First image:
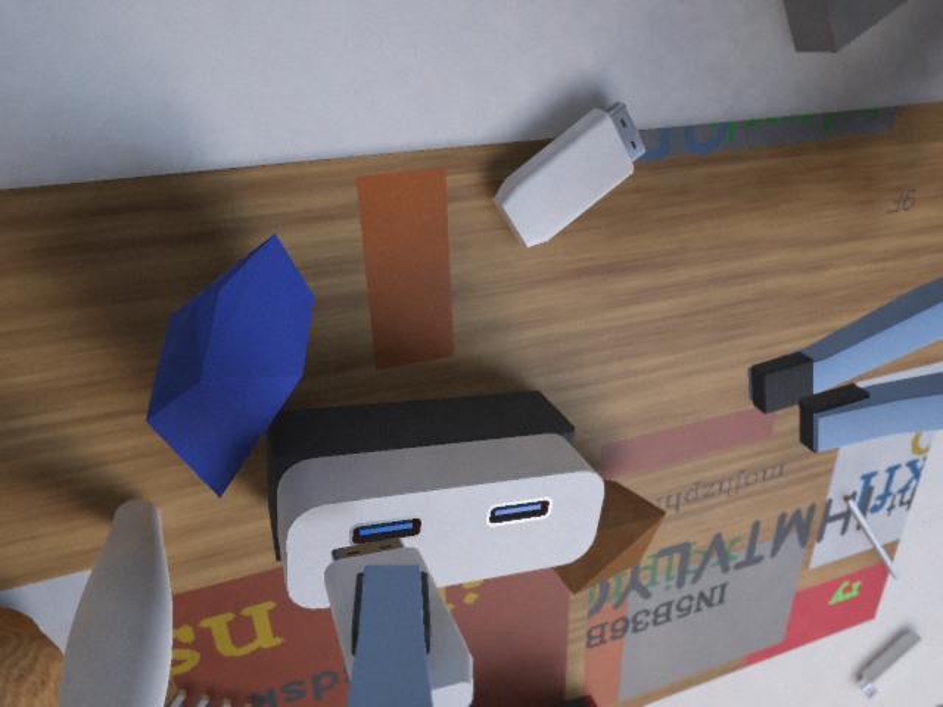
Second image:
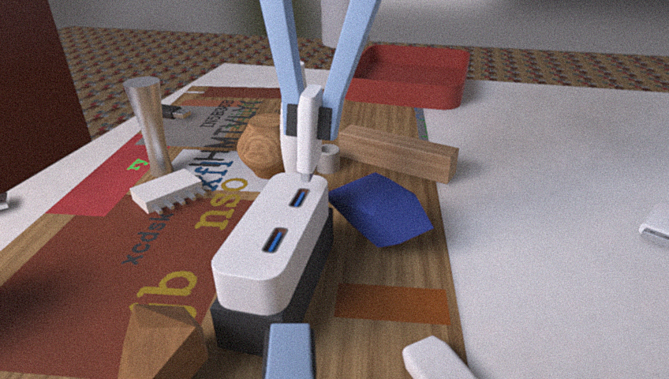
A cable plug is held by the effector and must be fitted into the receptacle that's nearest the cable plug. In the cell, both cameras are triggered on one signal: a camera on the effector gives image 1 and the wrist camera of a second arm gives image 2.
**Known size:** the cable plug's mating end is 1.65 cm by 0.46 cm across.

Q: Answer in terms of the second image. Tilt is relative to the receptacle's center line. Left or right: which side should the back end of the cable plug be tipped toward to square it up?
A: Left

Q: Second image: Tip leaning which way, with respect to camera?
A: Away from the camera.

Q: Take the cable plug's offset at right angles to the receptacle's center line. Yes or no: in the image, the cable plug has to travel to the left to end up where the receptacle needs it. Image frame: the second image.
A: Yes

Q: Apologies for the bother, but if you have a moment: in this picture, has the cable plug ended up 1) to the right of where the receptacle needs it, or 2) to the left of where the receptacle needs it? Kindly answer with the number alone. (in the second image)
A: 1

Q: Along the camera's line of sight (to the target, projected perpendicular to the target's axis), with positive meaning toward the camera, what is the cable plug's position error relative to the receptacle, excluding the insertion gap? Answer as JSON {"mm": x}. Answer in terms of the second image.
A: {"mm": -5.9}

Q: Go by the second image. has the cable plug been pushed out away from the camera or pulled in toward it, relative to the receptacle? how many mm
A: pushed out away from the camera, 5.9 mm
